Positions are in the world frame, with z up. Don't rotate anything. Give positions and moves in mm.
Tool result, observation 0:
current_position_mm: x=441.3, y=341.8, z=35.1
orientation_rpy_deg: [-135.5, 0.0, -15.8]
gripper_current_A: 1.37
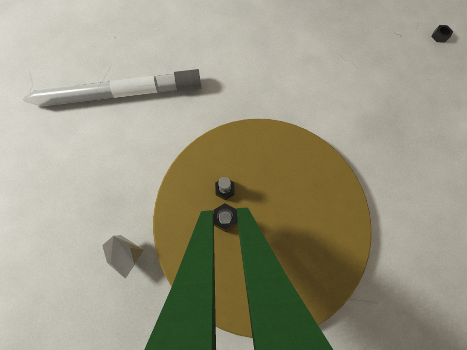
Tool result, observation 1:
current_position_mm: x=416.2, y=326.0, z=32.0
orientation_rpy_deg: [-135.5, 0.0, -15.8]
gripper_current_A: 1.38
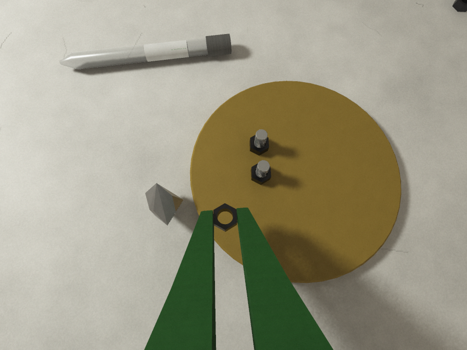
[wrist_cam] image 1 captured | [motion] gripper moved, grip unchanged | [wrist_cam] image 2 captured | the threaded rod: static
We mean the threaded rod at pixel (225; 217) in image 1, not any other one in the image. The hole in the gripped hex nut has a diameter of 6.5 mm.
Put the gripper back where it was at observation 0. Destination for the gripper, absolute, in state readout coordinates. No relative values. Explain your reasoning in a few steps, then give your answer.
Now at x=416.2, y=326.0, z=32.0
Move by x=25.1, y=15.8, z=3.1
x: 416.2 + 25.1 = 441.3
y: 326.0 + 15.8 = 341.8
z: 32.0 + 3.1 = 35.1
Answer: x=441.3, y=341.8, z=35.1

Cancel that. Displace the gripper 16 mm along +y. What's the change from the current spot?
x=0.0, y=16.0, z=0.0

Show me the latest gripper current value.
1.38 A
